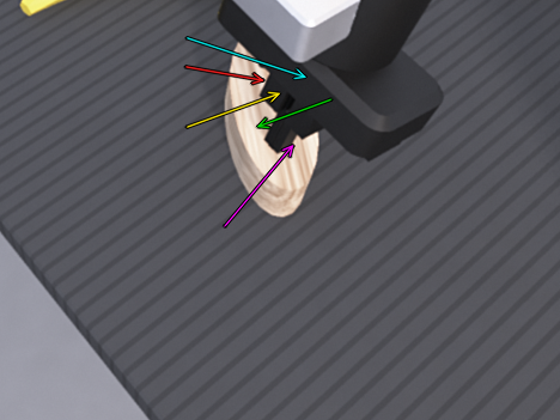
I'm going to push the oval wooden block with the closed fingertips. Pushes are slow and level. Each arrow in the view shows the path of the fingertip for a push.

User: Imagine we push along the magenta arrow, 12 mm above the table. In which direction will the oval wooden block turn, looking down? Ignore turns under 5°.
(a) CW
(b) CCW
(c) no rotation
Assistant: b
